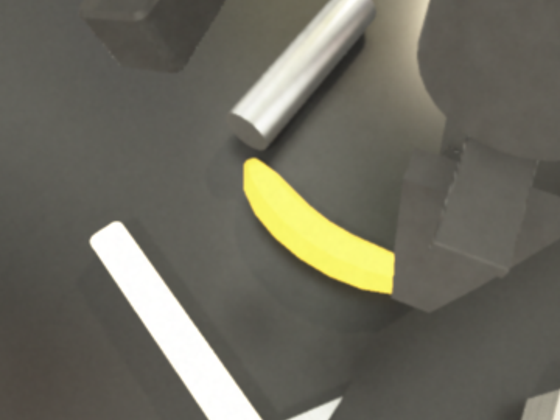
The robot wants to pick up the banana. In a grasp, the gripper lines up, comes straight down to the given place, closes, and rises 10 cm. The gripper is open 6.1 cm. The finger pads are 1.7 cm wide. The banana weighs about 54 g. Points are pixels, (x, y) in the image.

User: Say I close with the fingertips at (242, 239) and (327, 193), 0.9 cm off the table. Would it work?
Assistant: Yes.
